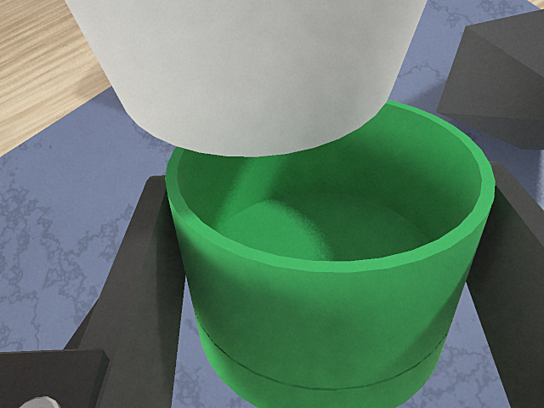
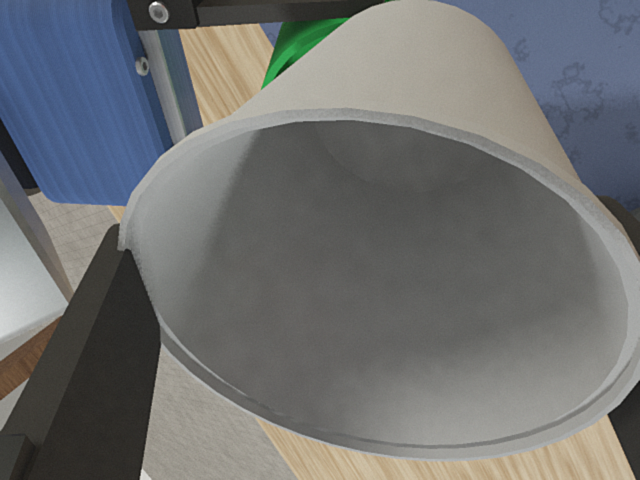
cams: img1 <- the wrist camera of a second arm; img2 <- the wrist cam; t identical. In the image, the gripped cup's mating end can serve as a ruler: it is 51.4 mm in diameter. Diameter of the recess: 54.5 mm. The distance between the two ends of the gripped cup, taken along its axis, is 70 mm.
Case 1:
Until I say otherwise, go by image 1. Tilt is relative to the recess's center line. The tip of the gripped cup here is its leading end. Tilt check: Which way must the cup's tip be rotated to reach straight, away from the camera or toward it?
The tip must be rotated 10° toward the camera.
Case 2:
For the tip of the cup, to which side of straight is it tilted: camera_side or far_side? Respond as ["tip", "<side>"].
["tip", "far_side"]
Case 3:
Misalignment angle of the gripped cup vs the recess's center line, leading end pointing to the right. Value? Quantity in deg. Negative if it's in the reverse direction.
-1
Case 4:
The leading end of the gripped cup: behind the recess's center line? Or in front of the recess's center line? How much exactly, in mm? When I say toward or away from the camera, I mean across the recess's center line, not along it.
11.9 mm behind
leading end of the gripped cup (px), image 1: (256, 67)
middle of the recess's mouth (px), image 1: (324, 157)
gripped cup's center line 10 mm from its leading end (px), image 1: (253, 15)
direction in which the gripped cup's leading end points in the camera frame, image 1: [0.03, 0.68, 0.73]
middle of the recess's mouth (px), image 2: (359, 126)
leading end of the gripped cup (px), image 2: (408, 108)
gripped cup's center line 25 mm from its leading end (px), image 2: (396, 167)
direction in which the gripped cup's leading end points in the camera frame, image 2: [0.23, -0.67, 0.70]
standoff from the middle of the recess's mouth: 12.8 mm
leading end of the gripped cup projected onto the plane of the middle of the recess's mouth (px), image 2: (405, 84)
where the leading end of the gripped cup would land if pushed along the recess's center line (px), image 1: (259, 128)
